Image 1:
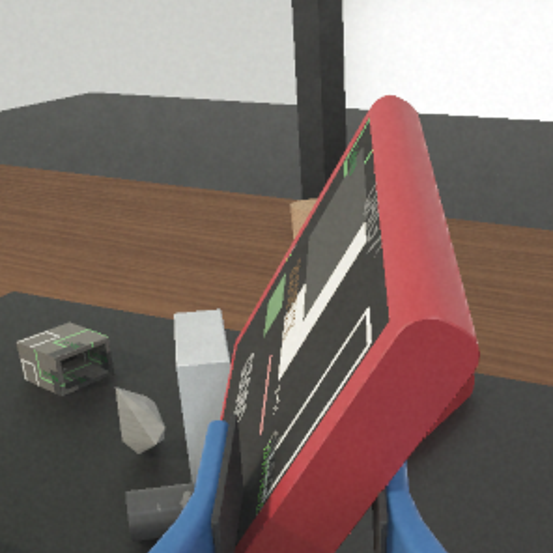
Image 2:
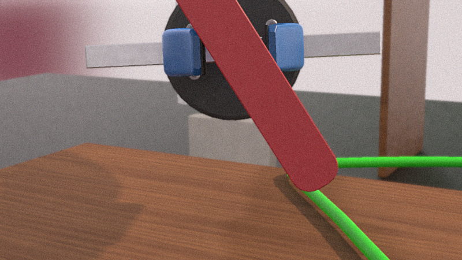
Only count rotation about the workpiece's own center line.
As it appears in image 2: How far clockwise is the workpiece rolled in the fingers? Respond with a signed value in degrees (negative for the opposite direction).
-30
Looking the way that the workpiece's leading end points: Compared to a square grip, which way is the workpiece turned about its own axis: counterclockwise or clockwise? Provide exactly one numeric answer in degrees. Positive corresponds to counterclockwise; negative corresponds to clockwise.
-30
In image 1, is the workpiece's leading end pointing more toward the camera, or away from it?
away
